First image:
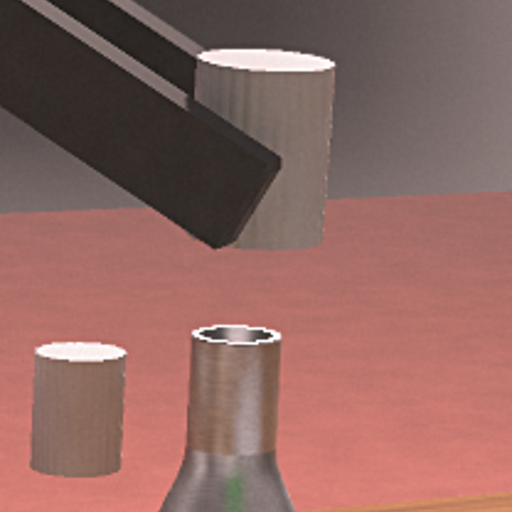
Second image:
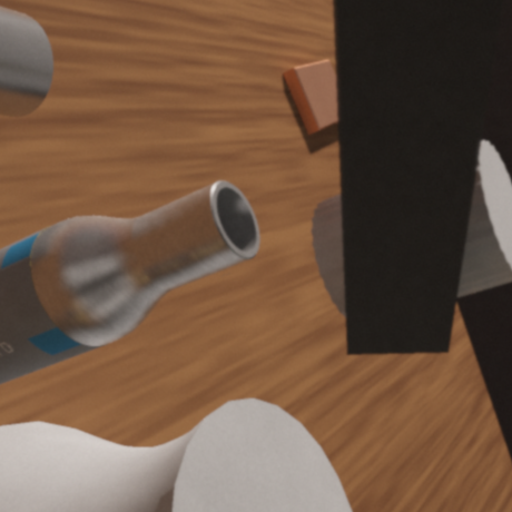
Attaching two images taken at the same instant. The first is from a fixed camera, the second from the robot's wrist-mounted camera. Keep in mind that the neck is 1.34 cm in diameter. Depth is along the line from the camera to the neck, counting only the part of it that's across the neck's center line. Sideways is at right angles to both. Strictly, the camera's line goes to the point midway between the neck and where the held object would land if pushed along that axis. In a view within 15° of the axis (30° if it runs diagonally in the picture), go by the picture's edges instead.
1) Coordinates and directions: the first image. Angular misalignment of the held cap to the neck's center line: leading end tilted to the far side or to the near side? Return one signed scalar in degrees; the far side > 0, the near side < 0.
1
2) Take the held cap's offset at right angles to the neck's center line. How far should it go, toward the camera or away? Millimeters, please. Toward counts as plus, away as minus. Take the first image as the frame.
-13.1 mm
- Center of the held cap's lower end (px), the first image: (254, 236)
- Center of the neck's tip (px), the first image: (236, 334)
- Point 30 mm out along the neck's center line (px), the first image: (246, 134)
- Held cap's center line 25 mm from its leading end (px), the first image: (266, 66)
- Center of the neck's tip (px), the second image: (237, 219)
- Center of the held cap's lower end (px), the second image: (344, 263)
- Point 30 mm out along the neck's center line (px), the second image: (400, 150)
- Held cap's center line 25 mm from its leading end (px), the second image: (499, 211)
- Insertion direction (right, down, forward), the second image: [-0.86, 0.24, 0.44]
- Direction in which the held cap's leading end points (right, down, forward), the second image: [-0.88, 0.22, 0.43]
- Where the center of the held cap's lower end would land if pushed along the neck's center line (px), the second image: (253, 297)
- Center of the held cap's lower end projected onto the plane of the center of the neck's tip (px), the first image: (248, 352)
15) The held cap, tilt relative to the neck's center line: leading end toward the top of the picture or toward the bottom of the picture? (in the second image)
Up
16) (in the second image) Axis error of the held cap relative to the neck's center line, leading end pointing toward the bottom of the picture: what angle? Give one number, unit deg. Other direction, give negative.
-2
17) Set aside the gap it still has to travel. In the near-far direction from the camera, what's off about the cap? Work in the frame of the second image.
It's too near the camera.
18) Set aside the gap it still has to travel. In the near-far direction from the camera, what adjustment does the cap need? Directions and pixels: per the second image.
Move it farther from the camera.
